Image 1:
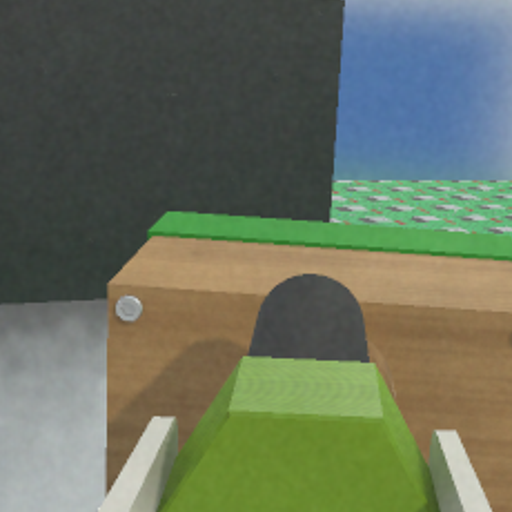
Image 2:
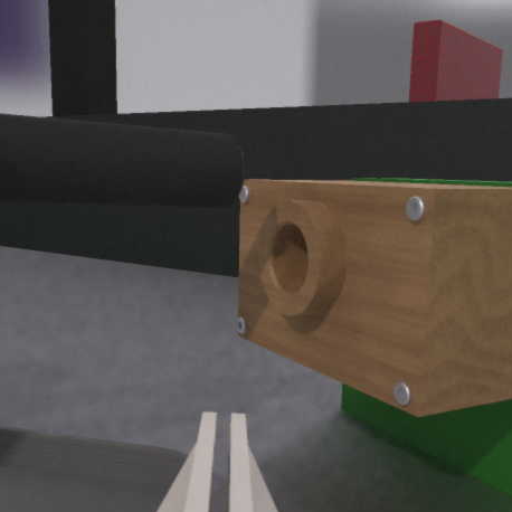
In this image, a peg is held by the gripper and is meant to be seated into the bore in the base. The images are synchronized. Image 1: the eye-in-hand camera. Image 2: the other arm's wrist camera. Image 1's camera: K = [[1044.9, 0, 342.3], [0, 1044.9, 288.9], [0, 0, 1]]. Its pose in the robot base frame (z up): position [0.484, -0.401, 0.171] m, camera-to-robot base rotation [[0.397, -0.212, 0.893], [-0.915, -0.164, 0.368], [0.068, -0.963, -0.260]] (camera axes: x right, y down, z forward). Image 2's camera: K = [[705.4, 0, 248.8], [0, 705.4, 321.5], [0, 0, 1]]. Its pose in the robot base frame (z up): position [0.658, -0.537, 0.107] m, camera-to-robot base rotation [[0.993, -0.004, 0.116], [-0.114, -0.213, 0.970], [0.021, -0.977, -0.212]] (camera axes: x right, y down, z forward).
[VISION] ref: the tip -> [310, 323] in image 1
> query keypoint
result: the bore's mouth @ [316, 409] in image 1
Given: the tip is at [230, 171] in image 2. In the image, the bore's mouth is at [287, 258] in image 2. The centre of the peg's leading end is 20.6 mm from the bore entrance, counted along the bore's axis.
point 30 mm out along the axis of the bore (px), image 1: [310, 462]
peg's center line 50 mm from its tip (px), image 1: [306, 402]
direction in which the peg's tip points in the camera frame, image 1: [-0.02, -0.23, 0.97]
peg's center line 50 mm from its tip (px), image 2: [70, 162]
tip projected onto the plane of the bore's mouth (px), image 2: [286, 173]
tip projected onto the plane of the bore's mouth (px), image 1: [314, 298]
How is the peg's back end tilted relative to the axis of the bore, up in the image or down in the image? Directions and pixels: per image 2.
up
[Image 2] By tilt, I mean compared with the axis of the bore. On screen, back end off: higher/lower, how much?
Higher, 1.8°
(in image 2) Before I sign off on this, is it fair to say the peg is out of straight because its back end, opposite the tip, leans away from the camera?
No
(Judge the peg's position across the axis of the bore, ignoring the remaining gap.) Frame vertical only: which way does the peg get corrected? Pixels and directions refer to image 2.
Toward the bottom
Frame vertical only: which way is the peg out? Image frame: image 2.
Toward the top
